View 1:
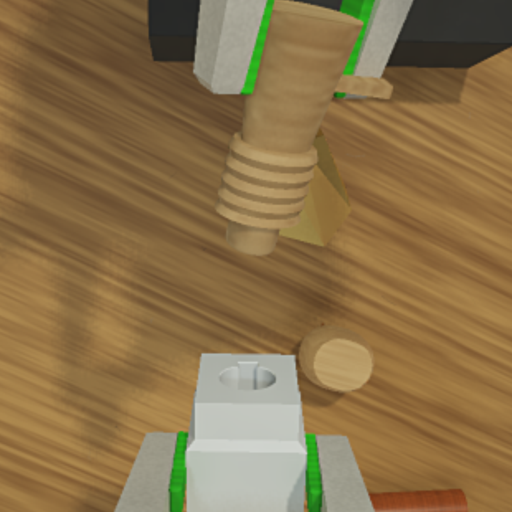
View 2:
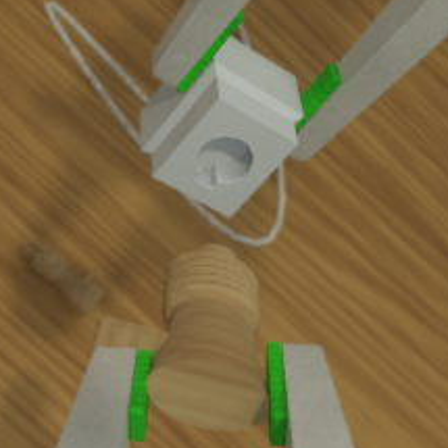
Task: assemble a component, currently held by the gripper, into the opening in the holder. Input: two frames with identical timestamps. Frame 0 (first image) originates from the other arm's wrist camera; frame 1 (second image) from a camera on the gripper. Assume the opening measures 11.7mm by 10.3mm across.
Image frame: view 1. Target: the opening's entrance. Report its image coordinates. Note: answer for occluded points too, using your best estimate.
(247, 377)
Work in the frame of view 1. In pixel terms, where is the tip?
(249, 243)
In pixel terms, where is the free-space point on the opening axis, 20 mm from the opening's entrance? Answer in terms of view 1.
(249, 272)
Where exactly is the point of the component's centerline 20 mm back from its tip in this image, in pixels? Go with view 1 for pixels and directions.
(277, 136)
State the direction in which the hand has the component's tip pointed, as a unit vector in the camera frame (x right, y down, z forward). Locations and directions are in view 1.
[-0.23, 0.80, 0.56]
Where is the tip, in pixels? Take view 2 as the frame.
(212, 266)
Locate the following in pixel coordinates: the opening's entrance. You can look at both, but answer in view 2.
(224, 160)
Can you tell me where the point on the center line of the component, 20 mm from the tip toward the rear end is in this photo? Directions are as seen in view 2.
(210, 324)
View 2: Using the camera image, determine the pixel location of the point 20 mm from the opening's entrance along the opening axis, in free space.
(232, 230)
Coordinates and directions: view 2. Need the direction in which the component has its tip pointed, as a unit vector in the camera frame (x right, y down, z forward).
[0.02, -0.44, 0.90]
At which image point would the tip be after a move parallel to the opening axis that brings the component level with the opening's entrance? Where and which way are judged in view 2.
(205, 182)
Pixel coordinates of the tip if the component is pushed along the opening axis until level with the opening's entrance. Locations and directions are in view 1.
(247, 363)
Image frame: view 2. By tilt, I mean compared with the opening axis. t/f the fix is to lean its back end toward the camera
false
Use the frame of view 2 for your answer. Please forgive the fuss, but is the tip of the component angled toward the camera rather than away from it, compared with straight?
No
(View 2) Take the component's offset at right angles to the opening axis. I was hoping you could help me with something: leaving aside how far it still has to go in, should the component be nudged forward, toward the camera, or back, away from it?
forward
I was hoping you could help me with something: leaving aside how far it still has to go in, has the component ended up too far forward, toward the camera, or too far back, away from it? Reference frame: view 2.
back
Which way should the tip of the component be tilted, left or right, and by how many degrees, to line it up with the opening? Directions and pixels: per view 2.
Left, 3 degrees
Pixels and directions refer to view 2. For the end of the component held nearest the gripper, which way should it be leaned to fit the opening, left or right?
right
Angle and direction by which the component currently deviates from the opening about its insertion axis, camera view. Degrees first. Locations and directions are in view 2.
19° counterclockwise
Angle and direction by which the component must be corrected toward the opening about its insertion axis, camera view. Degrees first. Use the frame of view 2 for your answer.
19° clockwise
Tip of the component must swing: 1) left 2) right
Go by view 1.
2
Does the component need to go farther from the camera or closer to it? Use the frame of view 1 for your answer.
Closer to the camera, by 6.0 mm.
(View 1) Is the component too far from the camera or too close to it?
Too far from the camera, by 6.0 mm.
